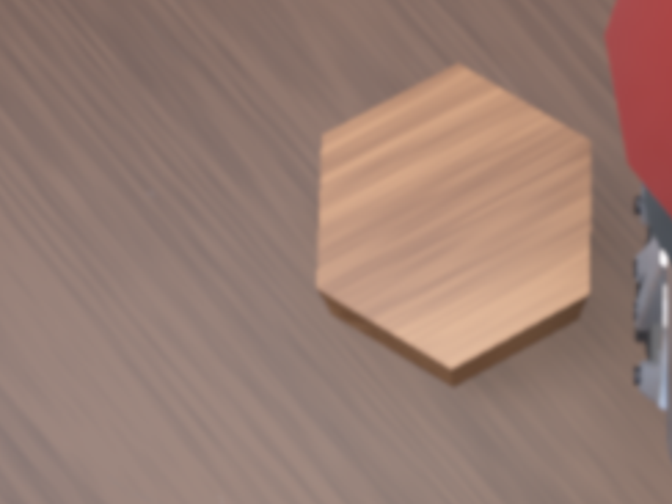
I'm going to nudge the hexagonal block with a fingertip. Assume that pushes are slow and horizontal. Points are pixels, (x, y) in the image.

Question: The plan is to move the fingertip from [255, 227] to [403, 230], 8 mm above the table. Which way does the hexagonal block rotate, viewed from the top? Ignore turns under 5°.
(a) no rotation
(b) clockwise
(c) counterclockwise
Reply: a
